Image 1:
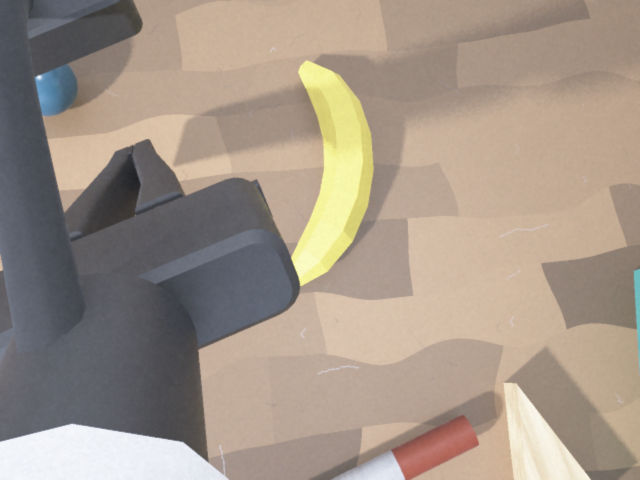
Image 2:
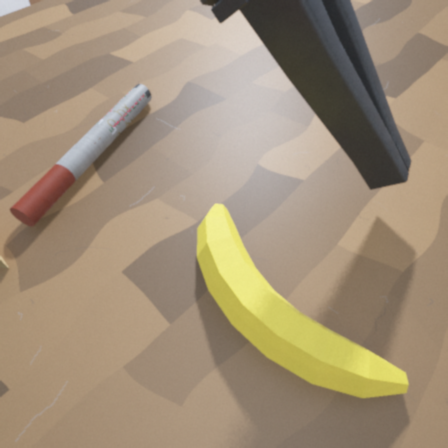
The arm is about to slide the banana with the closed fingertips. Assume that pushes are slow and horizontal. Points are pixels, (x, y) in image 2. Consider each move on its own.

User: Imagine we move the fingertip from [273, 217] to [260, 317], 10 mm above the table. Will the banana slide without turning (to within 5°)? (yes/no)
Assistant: no

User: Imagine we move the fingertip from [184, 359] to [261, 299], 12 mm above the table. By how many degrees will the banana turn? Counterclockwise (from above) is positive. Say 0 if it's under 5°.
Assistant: 0

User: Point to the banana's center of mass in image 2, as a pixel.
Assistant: [264, 299]
